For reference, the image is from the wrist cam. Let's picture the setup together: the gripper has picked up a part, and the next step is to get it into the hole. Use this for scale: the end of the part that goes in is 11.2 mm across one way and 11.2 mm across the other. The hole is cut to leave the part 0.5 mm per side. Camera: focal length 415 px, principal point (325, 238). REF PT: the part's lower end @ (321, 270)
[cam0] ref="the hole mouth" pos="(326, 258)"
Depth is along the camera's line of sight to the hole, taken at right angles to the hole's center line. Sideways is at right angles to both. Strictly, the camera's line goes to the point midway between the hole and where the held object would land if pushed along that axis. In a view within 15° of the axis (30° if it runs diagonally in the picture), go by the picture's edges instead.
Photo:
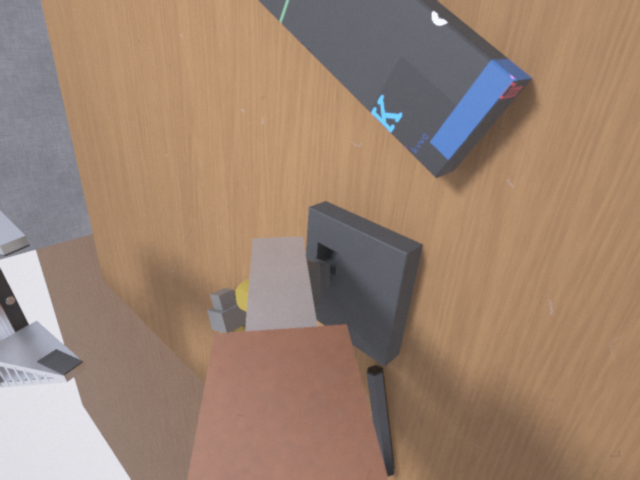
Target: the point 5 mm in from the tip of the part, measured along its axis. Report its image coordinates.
(313, 274)

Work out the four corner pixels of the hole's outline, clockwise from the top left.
(317, 241), (337, 252), (335, 275), (316, 264)

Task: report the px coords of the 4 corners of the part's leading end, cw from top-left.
(312, 257), (329, 262), (330, 284), (313, 278)

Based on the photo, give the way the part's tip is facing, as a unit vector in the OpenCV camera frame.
[0.68, -0.26, 0.69]

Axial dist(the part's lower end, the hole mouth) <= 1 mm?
yes

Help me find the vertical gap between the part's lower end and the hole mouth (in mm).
0 mm

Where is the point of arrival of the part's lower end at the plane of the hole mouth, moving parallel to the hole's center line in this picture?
(322, 270)

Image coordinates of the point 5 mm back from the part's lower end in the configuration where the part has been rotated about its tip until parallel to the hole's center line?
(313, 274)

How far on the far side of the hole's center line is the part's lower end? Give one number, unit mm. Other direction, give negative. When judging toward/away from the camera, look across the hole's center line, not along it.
6

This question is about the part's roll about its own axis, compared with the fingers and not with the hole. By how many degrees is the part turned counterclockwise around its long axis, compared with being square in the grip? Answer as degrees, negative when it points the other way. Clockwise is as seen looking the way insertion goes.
7

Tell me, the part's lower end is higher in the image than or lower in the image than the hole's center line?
lower

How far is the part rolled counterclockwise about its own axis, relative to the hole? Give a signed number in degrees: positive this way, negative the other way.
11

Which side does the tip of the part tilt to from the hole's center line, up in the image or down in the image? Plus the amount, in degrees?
down, 2°

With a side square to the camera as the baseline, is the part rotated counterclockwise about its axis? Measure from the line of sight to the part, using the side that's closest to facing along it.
no
